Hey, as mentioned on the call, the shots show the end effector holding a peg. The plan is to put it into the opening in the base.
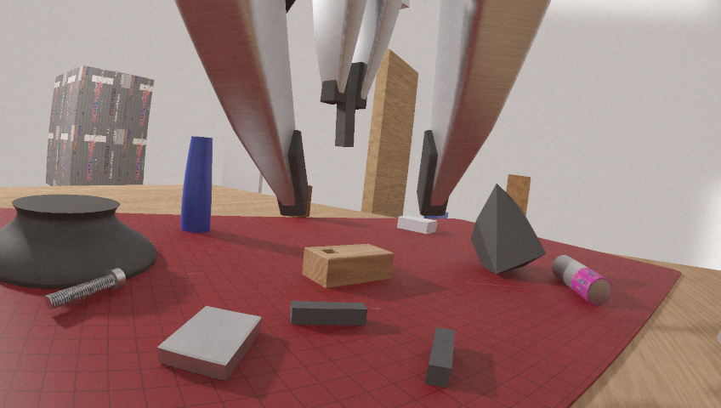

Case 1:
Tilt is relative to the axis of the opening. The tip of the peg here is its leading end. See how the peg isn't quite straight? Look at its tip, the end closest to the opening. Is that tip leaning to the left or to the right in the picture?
Right
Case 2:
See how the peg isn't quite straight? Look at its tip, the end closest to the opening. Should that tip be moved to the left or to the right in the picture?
Left
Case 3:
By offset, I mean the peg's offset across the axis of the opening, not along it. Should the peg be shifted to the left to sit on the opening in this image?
Yes
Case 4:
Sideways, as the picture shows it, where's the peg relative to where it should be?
Too far right
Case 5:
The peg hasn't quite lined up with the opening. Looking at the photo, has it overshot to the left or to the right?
It has overshot to the right.
